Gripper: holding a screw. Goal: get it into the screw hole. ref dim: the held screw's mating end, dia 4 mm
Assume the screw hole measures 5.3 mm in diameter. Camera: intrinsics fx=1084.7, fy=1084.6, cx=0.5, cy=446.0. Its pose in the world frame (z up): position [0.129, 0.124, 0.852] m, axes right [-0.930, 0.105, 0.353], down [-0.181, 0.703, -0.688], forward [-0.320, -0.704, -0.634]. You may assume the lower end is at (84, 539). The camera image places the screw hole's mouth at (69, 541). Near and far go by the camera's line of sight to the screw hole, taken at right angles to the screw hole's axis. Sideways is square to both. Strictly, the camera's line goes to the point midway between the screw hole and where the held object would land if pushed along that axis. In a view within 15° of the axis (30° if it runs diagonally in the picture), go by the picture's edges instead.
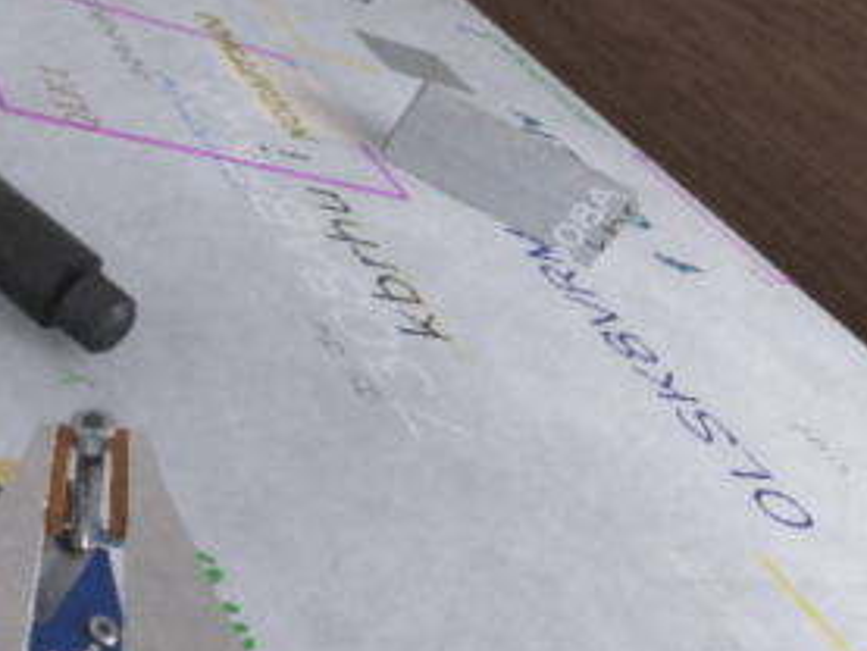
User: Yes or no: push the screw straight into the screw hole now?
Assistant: No. Tilt the screw's back end 17.6° right and 11.6° to the far side, pivoting on its lower end. Shift the screw 1.7 mm left and 0.6 mm to the far side. Then guide it straight in.
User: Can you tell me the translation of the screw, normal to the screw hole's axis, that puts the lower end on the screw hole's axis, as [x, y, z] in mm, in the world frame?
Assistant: [1.1, -1.4, 0.0]
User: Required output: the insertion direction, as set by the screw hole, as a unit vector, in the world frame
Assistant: [0.00, 0.00, -1.00]
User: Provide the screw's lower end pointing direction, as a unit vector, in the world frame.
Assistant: [-0.36, 0.00, -0.93]
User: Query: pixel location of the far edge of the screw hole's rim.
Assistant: (75, 531)
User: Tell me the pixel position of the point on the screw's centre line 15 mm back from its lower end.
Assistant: (89, 468)
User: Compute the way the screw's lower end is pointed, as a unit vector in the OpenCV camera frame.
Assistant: [0.00, 0.71, 0.71]
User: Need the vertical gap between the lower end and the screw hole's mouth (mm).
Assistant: 2.5
